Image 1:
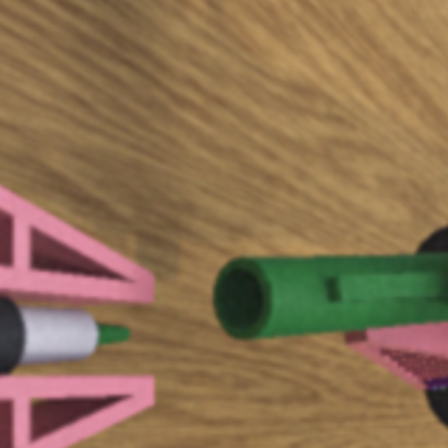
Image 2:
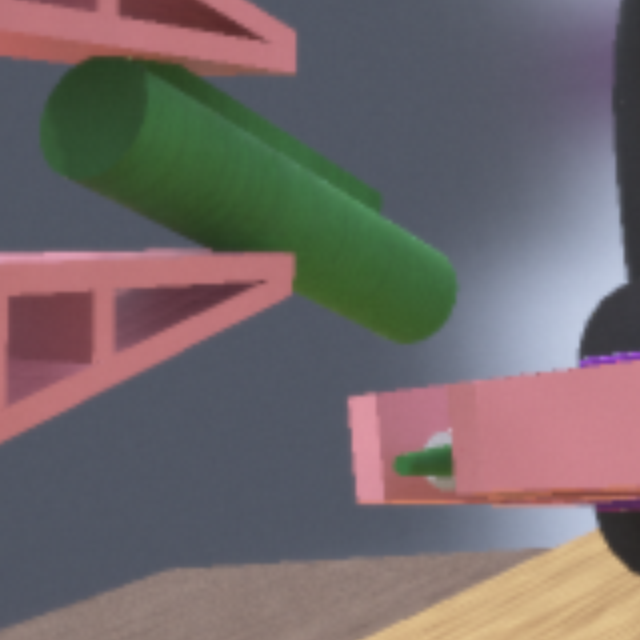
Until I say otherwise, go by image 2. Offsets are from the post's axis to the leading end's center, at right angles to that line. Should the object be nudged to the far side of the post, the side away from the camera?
Yes
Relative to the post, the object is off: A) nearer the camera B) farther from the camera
A
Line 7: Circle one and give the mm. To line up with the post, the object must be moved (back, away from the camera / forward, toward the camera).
Back, away from the camera, 2.5 mm
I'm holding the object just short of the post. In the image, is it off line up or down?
up
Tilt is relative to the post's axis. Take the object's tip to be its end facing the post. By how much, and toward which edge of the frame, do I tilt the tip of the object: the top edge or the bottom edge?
13.2° toward the top edge
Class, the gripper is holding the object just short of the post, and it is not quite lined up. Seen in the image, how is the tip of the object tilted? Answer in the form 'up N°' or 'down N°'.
down 13.2°
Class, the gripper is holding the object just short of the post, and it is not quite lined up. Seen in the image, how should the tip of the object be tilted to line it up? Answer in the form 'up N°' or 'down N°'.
up 13.2°
